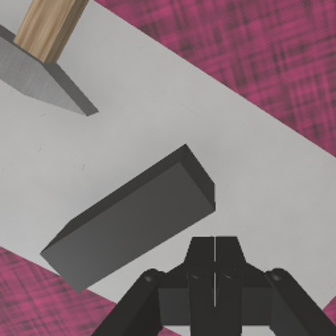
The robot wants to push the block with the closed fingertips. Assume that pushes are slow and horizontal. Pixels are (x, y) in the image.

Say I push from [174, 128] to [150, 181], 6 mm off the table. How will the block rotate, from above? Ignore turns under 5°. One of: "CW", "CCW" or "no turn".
CW
